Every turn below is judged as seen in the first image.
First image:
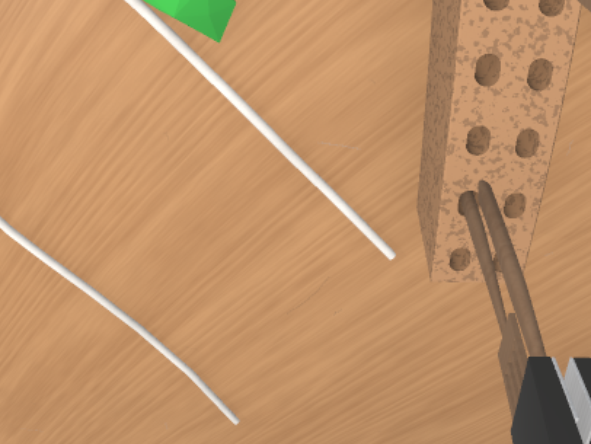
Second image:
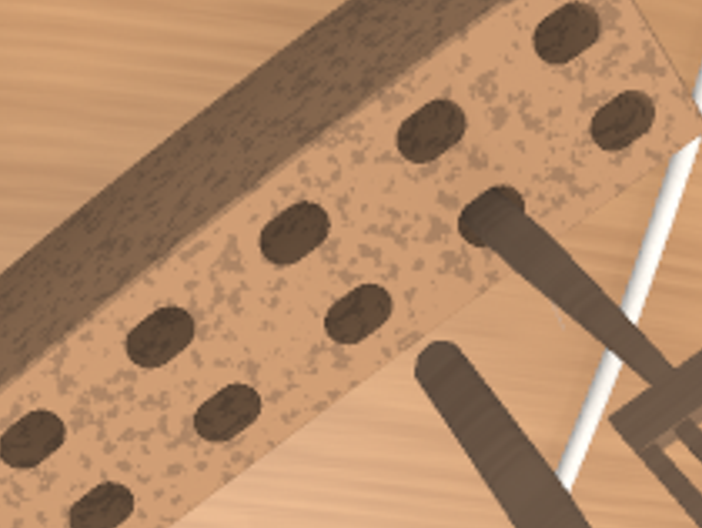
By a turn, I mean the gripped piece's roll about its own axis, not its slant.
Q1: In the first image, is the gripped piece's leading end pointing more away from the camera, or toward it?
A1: away
